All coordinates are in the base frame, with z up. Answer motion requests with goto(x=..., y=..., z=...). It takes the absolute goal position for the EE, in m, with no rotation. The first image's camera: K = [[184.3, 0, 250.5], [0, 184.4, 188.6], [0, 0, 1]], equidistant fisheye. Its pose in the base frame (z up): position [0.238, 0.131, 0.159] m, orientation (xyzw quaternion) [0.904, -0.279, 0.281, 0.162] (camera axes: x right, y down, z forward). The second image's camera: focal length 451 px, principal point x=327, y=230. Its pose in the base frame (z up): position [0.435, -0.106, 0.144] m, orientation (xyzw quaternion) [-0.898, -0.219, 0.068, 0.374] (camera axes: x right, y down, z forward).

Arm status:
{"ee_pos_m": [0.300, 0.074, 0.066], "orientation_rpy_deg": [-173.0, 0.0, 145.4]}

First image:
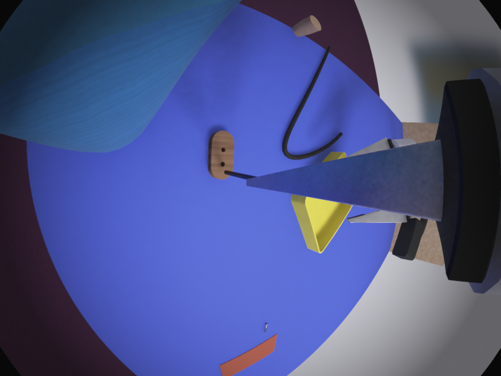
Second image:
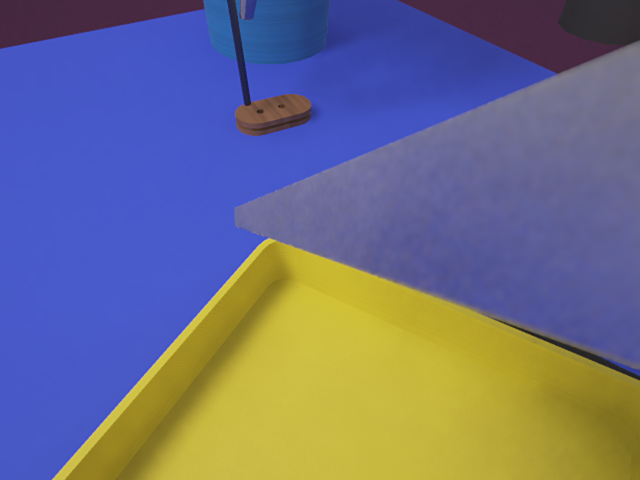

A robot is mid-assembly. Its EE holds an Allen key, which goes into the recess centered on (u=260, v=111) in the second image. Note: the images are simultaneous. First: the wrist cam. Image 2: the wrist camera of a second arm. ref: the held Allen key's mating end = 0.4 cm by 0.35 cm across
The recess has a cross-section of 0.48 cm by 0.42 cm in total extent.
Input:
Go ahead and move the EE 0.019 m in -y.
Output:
goto(x=0.300, y=0.055, z=0.066)

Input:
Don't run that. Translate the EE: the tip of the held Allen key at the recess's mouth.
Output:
goto(x=0.304, y=0.080, z=0.060)
